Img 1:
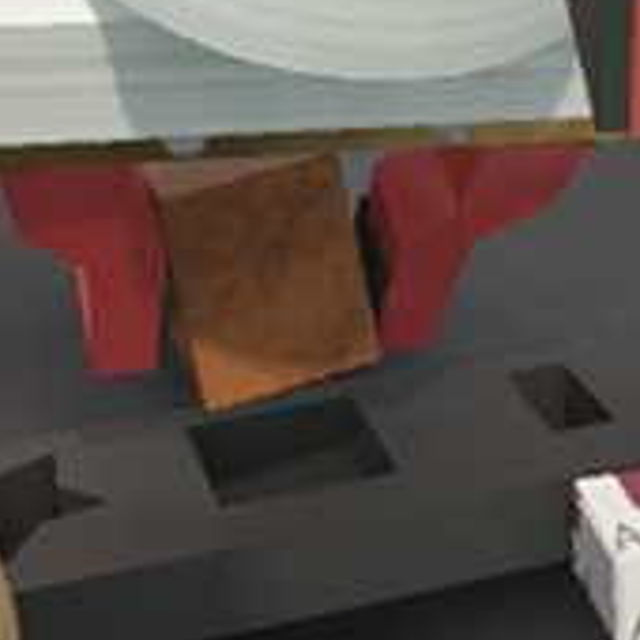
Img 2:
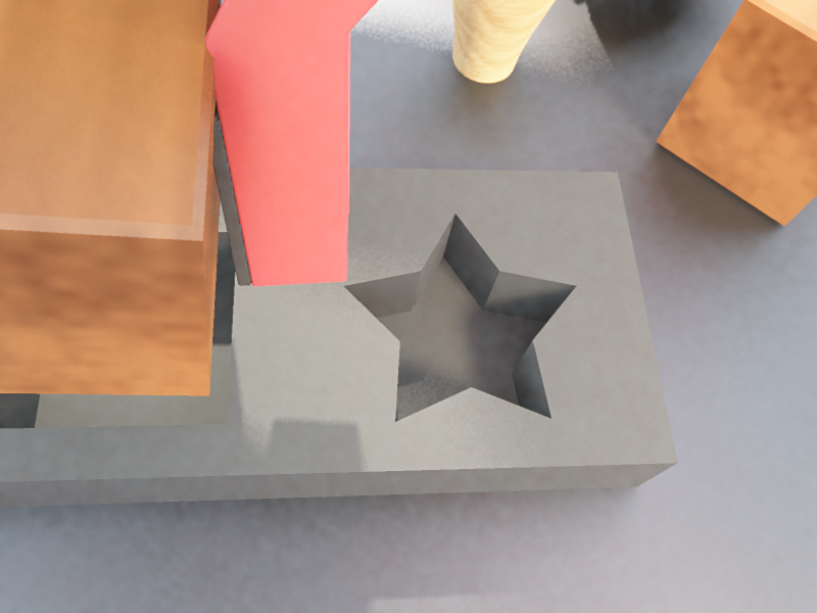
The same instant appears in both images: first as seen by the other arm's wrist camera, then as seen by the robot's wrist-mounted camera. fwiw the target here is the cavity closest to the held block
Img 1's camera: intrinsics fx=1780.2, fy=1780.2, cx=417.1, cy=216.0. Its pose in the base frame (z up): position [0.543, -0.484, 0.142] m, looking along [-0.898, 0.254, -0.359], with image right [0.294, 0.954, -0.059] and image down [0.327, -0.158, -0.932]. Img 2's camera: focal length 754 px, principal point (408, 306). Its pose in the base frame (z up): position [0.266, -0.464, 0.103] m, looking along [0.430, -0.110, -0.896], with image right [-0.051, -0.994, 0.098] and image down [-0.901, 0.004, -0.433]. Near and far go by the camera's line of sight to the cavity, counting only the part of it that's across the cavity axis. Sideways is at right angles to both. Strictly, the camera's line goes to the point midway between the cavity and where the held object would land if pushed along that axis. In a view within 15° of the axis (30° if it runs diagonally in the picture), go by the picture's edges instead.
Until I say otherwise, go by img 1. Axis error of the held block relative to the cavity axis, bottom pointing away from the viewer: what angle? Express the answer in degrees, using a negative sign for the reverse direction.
1
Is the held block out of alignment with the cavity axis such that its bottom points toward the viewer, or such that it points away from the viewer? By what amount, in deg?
1° away
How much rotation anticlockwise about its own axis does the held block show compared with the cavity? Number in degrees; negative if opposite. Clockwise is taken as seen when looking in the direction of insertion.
1
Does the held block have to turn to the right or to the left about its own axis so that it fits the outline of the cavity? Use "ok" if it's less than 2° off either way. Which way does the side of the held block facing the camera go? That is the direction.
ok
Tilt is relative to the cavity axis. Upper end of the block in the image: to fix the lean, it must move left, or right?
right
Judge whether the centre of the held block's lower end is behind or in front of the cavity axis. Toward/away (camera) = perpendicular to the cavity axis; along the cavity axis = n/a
Behind
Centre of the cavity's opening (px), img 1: (289, 448)
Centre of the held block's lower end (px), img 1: (275, 353)
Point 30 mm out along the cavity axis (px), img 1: (271, 266)
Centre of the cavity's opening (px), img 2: (123, 323)
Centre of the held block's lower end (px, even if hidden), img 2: (90, 280)
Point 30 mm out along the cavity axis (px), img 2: (43, 185)
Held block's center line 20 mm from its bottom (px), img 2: (54, 170)
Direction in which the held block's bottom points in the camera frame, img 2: [-0.22, 0.43, 0.88]
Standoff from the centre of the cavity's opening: 15.2 mm
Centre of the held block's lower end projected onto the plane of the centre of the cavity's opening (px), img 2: (124, 336)
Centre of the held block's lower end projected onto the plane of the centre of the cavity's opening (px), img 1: (284, 443)
